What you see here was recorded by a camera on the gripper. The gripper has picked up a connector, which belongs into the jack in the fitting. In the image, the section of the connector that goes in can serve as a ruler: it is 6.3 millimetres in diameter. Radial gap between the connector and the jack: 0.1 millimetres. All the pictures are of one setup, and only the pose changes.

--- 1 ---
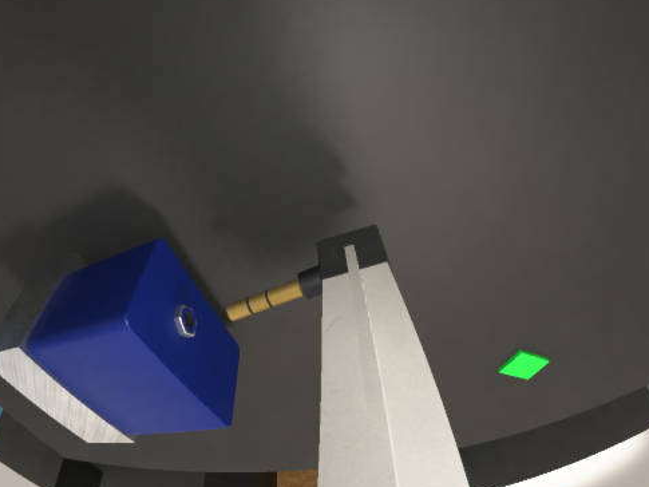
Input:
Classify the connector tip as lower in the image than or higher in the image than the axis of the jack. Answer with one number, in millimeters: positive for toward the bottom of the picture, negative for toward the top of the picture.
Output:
+1.3
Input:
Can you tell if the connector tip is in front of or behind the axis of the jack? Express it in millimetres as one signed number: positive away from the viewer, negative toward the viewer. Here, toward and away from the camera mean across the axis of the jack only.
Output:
-2.5
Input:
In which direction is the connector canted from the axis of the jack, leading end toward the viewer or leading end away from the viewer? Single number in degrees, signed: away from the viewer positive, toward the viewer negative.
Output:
0
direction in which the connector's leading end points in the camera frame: [-0.90, 0.36, 0.24]

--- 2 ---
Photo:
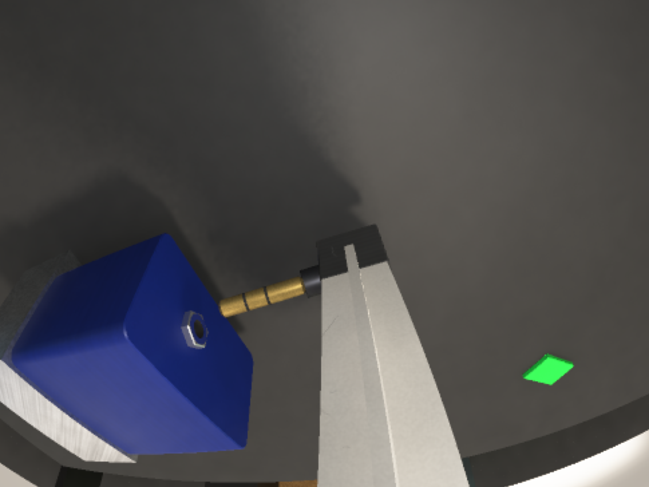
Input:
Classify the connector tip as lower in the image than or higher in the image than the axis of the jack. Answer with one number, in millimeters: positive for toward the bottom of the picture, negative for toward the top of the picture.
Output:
-4.7
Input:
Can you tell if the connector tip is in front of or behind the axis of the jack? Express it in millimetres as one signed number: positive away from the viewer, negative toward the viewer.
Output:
+4.9
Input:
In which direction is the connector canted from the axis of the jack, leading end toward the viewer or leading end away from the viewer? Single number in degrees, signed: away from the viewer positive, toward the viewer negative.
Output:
-13
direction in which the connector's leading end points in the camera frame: [-0.95, 0.30, 0.03]

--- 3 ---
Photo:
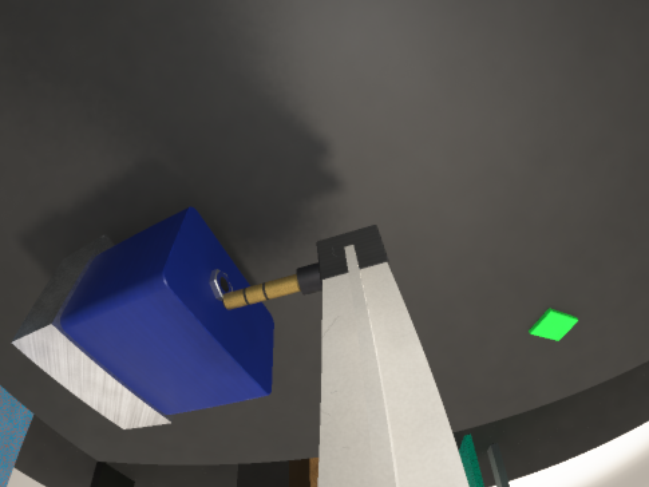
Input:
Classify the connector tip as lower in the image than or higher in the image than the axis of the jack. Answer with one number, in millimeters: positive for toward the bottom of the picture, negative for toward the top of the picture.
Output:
+6.5
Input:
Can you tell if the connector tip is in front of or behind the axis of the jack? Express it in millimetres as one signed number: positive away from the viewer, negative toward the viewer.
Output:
-9.2
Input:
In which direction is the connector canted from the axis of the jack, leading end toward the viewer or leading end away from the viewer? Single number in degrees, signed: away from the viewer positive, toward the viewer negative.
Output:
-3
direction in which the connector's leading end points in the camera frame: [-0.93, 0.27, 0.25]

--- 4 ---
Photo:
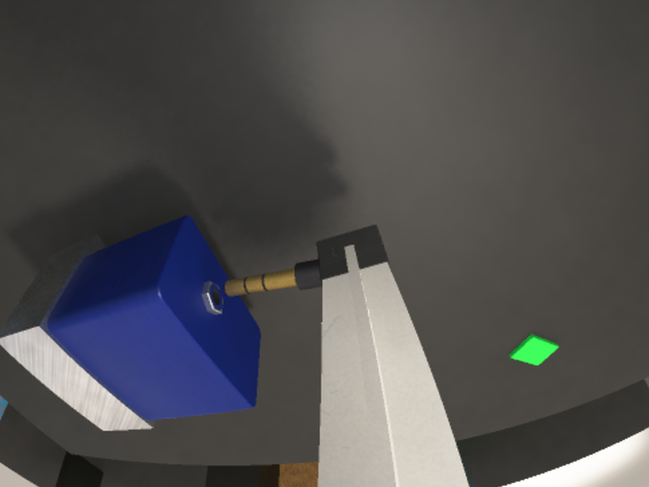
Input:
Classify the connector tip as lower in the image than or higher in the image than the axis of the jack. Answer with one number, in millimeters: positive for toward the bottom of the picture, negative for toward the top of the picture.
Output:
-2.0
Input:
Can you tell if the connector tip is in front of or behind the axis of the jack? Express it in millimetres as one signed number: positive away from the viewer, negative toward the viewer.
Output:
-0.3
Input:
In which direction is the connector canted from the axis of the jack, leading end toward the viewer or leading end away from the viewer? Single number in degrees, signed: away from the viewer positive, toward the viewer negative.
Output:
+7
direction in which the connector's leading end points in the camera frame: [-0.91, 0.17, 0.37]

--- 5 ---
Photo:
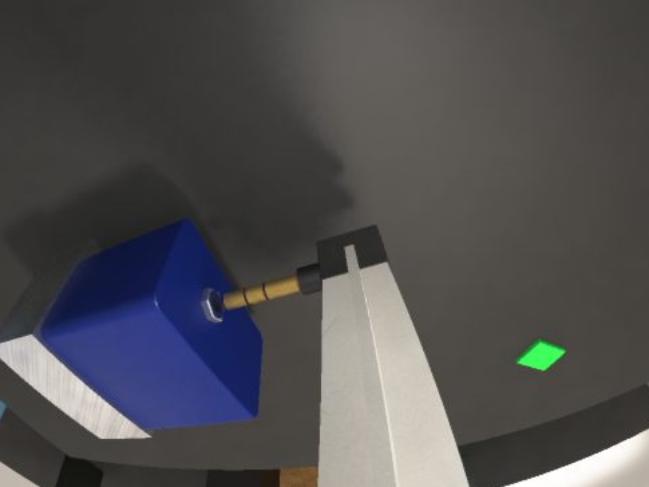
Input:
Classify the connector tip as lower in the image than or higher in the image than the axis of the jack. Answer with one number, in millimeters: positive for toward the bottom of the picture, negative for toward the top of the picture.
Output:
0.0
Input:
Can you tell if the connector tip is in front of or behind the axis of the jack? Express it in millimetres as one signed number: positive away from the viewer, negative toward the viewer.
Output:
0.0
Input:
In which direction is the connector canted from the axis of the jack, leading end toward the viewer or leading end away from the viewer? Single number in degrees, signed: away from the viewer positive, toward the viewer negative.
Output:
0
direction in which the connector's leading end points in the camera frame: [-0.93, 0.27, 0.25]

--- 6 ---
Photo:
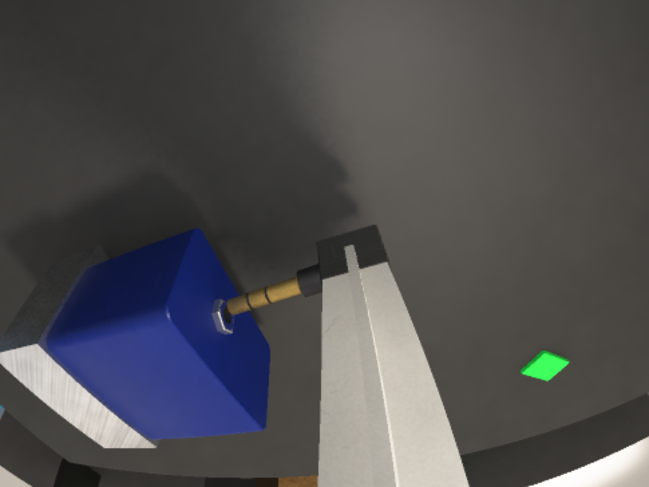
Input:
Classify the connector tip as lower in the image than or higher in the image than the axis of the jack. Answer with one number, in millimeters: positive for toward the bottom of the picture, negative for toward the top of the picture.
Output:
-2.7
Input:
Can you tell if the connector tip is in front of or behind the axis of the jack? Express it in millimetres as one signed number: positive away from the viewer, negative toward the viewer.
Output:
+3.1
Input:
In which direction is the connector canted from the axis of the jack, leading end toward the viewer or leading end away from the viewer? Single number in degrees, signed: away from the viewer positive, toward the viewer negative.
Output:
+3
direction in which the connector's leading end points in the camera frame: [-0.90, 0.32, 0.30]

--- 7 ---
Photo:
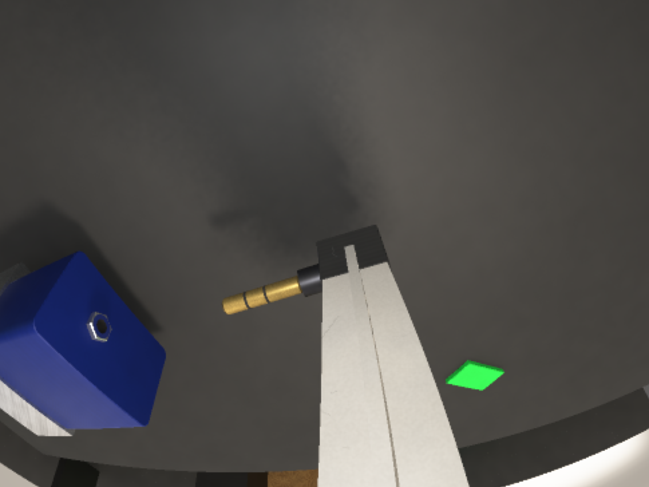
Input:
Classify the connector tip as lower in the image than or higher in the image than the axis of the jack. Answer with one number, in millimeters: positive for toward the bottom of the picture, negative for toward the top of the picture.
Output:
+4.9
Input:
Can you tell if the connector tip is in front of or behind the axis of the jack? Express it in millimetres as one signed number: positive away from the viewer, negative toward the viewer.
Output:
+1.9
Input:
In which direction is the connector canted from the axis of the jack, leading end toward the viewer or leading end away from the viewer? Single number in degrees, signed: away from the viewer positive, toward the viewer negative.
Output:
-3
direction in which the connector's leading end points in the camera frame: [-0.93, 0.30, 0.20]

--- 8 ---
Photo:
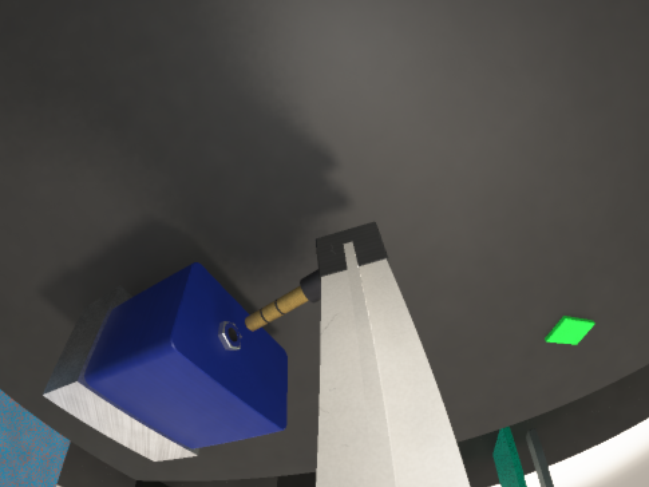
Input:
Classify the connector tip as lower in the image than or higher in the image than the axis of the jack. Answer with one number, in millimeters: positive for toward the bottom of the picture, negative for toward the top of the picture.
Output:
-1.3
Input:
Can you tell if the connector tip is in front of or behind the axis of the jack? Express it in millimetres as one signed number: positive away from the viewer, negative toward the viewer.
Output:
-4.2
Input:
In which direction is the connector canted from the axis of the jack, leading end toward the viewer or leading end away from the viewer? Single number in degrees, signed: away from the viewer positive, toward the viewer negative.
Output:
+6
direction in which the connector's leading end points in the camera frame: [-0.75, 0.49, 0.45]
